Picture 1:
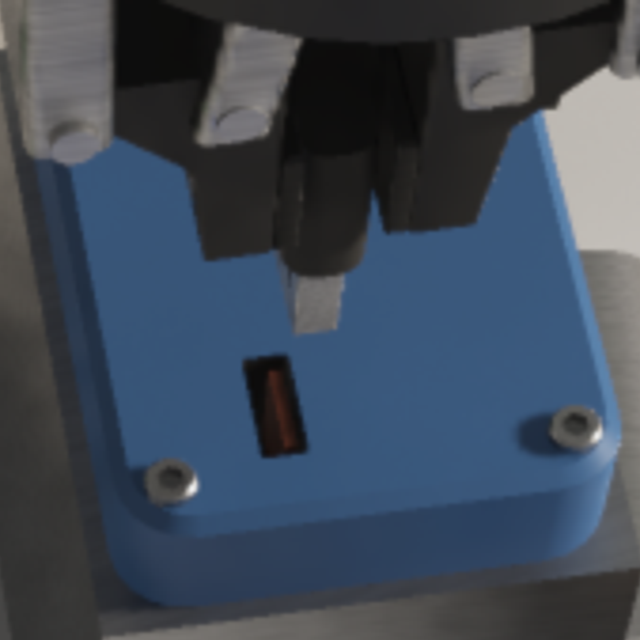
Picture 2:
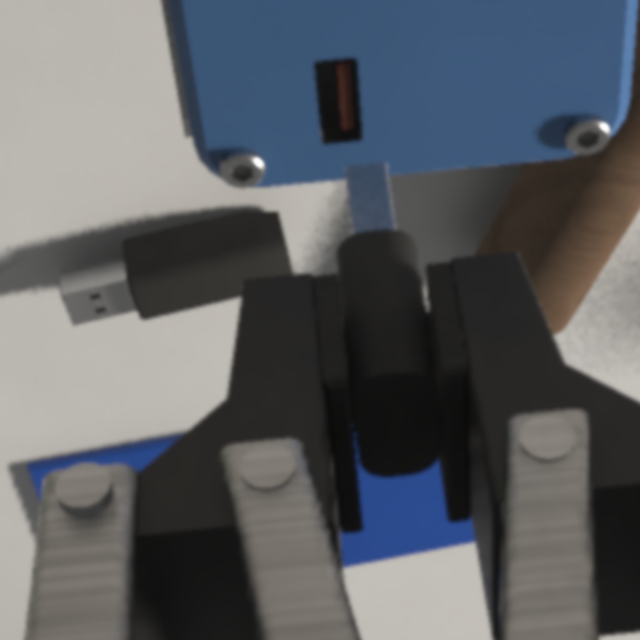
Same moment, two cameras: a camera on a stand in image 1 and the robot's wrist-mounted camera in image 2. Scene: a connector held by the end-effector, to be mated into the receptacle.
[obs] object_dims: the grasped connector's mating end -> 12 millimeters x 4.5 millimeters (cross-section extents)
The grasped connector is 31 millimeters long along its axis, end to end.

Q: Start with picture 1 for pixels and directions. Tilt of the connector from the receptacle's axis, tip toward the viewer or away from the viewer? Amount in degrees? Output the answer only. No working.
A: 0°
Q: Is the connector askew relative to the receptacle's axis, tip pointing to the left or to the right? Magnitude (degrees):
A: 0°
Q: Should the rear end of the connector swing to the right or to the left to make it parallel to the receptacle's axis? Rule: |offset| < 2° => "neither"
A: neither
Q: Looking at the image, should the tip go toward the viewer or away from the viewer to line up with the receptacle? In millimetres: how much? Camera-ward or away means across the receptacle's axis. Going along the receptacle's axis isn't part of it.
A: 2 mm toward
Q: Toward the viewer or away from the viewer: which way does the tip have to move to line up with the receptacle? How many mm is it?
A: 2 mm toward
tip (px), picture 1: (303, 284)
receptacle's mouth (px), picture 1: (275, 405)
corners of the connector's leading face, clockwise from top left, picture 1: (270, 238), (315, 232), (337, 330), (292, 336)
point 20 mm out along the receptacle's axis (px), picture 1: (288, 293)
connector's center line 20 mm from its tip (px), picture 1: (318, 162)
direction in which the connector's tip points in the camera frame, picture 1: [0.08, 0.44, 0.90]
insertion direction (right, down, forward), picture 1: [0.08, 0.44, 0.90]
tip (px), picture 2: (368, 204)
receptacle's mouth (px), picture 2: (339, 102)
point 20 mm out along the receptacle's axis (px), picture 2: (352, 218)
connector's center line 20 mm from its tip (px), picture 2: (385, 339)
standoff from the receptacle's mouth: 19 mm
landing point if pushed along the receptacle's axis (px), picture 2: (354, 92)
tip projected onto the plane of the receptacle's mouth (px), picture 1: (290, 393)
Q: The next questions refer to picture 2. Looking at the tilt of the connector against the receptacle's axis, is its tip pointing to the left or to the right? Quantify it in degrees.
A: 0°
